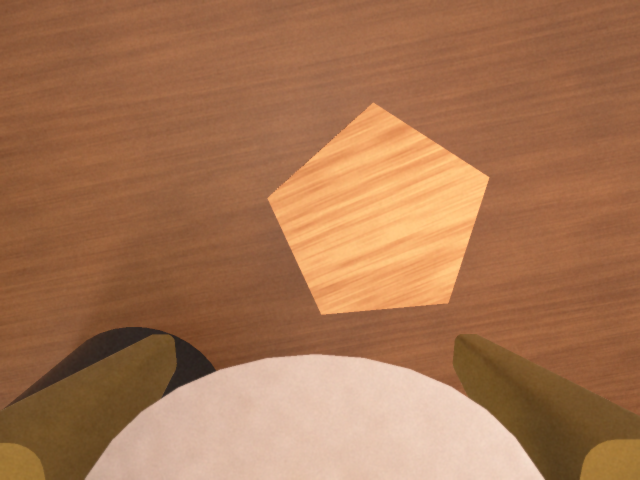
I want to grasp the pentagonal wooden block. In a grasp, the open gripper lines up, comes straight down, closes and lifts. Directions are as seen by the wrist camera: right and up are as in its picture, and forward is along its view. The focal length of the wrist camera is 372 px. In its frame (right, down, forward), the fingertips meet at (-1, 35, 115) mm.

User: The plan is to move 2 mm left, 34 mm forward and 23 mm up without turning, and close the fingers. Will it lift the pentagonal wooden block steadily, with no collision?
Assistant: No

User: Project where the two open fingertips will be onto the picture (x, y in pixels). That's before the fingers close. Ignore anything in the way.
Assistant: (202, 269) and (417, 269)

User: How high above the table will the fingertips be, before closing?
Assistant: 13 mm

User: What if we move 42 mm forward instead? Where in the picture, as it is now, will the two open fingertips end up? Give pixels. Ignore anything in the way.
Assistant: (214, 321) and (417, 321)

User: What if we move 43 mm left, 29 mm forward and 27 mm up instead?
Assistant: (93, 259) and (317, 259)

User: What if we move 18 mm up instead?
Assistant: (175, 292) and (453, 292)
